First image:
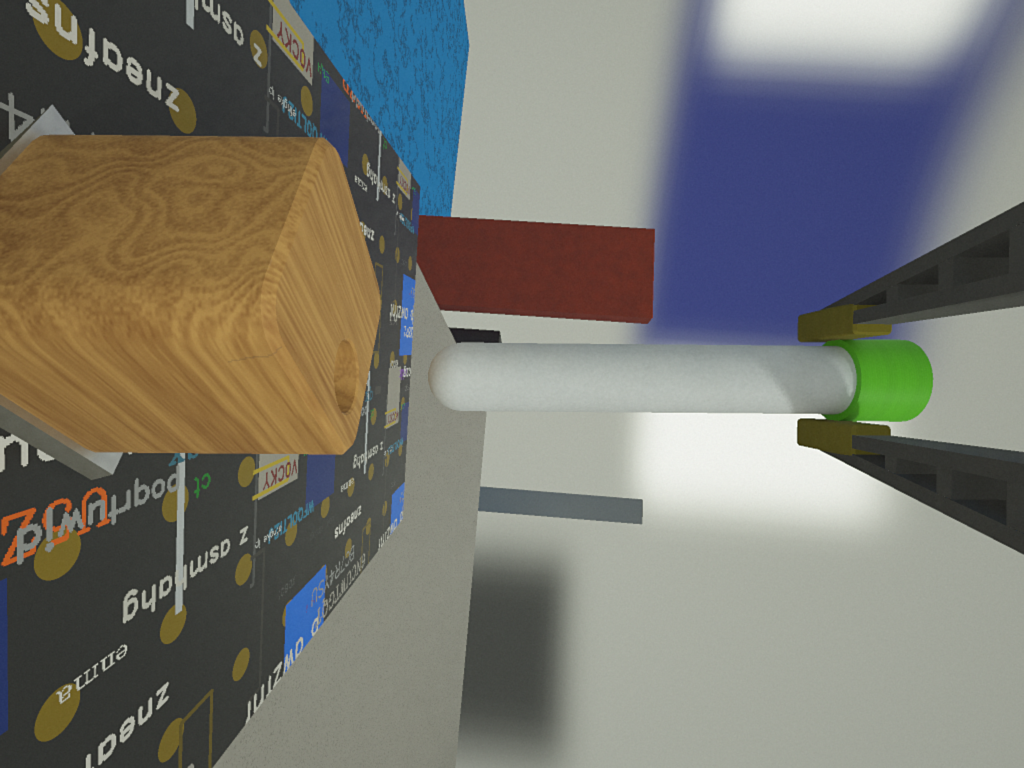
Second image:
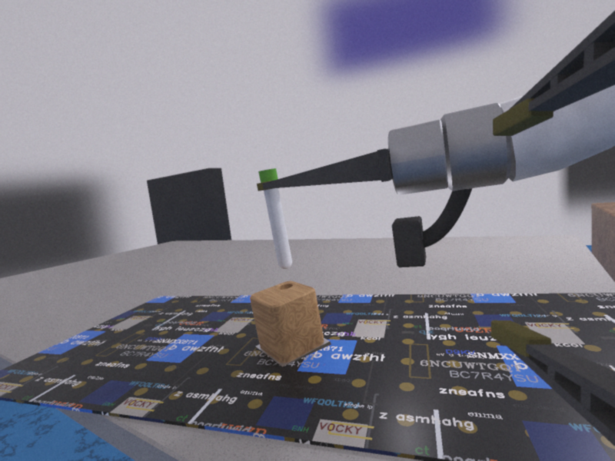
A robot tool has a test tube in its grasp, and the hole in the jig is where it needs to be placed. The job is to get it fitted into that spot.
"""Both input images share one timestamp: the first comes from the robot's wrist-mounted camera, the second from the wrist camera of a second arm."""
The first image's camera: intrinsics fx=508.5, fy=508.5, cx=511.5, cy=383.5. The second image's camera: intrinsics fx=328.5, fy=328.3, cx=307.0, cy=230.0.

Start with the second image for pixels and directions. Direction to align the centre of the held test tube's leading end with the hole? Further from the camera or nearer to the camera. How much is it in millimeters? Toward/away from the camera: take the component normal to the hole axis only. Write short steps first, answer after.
The second image: tip at [286, 268], hole at [285, 286]
The first image: tip at [429, 376], hole at [347, 376]
Let g be the gap along the axis, d the offset away from the second image's camera, and s the offset to the right in the second image
s ≈ 4.7 mm
In the second image it looks 17.3 mm out along the axis: 0.95 g + 0.31 d = 17.3
In the first image it looks -0.1 mm across the axis (down is positive): 0.88 d + 0.47 s = -0.1
Solving: g = 19.1 mm, d = -2.6 mm
=> 2.6 mm further
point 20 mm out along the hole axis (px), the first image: [436, 377]
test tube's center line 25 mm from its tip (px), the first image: [546, 377]
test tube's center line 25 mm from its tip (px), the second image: [281, 244]
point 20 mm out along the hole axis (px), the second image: [281, 268]
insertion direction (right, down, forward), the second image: [0.17, 0.97, 0.16]
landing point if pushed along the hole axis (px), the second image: [289, 286]
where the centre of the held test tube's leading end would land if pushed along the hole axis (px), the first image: [339, 375]
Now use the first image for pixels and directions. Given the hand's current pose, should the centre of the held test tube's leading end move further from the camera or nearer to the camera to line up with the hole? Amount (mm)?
5.4 mm further
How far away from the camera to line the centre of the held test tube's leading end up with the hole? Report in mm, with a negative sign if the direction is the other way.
5.4
